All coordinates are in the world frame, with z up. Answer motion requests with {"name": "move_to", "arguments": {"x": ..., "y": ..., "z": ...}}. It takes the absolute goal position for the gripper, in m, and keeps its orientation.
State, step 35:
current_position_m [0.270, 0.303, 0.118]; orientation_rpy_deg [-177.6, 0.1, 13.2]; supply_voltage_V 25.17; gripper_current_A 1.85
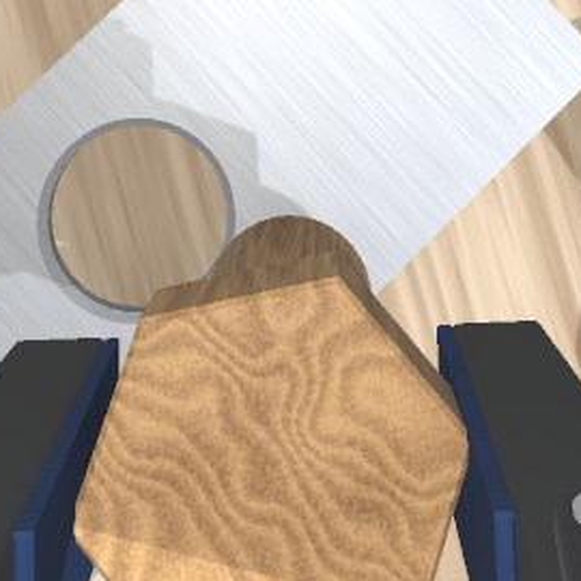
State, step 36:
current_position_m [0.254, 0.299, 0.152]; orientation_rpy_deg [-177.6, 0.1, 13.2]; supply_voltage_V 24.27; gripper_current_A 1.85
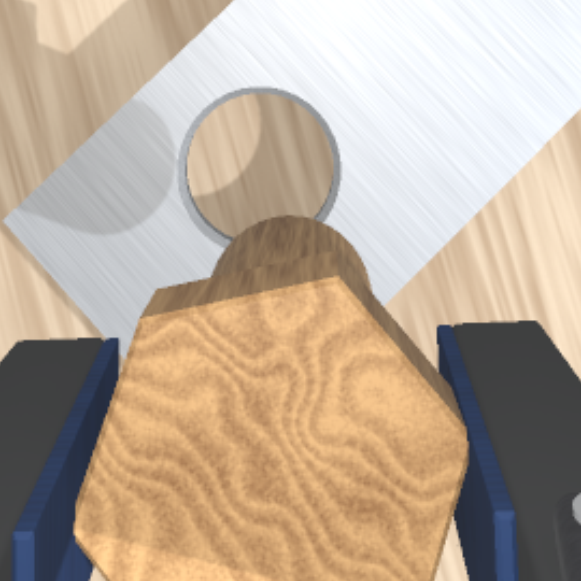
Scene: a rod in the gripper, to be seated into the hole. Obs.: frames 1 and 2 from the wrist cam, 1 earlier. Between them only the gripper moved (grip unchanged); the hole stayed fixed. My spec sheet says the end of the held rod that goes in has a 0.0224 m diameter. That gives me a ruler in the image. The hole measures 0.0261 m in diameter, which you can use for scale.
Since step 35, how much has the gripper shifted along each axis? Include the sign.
[-0.016, -0.004, 0.034]
